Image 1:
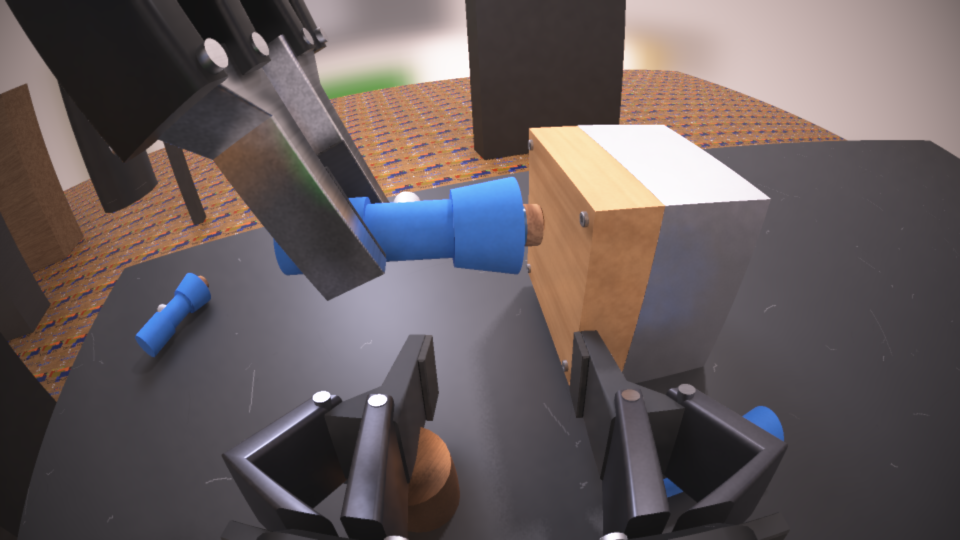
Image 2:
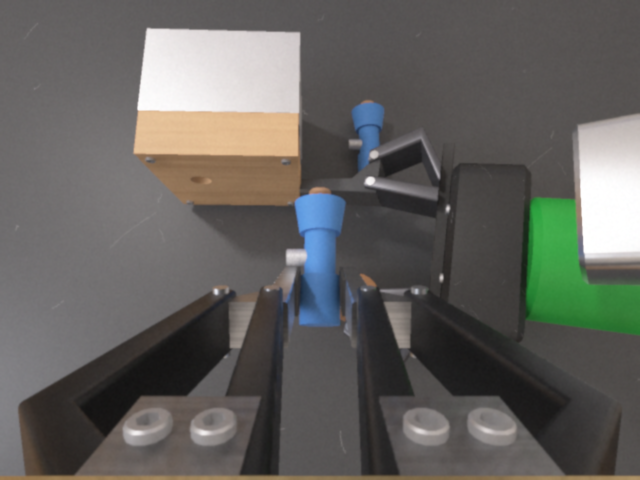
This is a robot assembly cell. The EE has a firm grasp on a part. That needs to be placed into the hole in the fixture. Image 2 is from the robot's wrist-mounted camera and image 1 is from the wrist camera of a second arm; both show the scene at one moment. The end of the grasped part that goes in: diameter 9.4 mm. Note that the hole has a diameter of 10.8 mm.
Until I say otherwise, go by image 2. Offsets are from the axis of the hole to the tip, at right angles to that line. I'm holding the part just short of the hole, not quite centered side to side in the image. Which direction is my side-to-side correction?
Leftward.
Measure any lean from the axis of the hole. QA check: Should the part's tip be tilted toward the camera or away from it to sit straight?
The tip should be tilted 4.0° toward the camera.
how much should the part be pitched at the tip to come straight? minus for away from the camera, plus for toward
+4.0°
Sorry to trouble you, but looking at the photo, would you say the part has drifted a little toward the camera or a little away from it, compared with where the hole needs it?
toward
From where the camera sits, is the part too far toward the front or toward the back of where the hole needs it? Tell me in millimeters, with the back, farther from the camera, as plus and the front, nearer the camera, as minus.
-43.7 mm
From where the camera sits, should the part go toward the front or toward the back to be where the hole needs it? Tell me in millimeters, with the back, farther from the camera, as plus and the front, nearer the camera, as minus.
+43.7 mm
